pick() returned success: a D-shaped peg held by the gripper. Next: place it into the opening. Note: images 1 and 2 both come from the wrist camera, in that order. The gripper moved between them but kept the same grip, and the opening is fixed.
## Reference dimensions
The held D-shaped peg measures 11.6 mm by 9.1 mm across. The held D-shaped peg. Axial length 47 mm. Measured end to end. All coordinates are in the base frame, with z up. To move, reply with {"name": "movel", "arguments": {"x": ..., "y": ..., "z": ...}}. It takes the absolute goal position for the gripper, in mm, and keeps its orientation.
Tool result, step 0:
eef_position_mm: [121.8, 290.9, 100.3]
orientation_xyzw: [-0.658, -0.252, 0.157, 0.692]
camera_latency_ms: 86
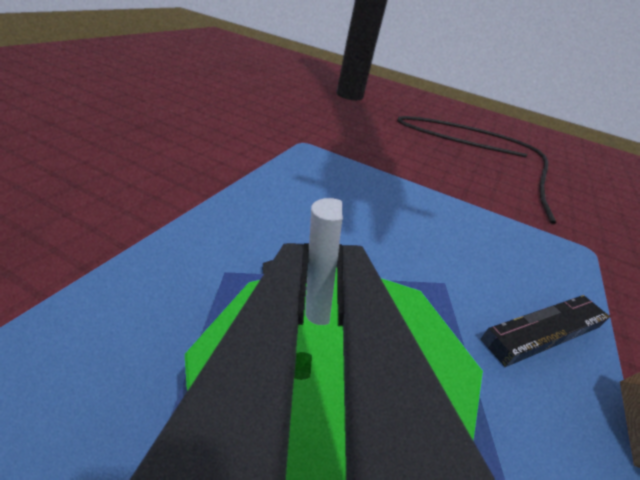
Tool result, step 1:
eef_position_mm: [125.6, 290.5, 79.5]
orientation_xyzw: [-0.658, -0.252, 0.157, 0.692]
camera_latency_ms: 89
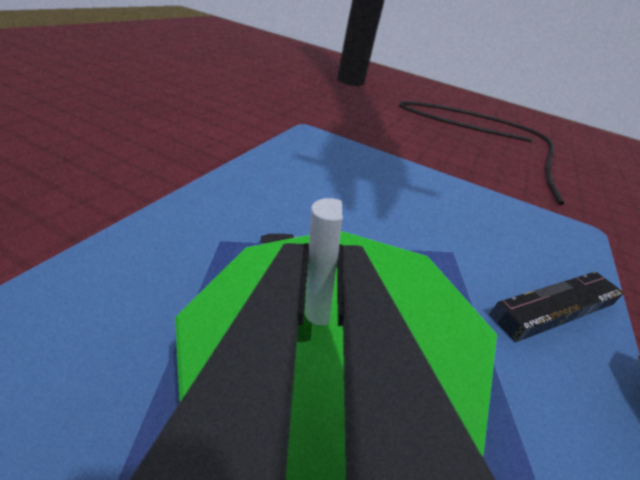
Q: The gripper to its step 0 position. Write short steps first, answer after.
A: Now at [125.6, 290.5, 79.5]
Move by [-3.8, 0.4, 20.8]
x: 125.6 - 3.8 = 121.8
y: 290.5 + 0.4 = 290.9
z: 79.5 + 20.8 = 100.3
Answer: {"name": "movel", "arguments": {"x": 121.8, "y": 290.9, "z": 100.3}}
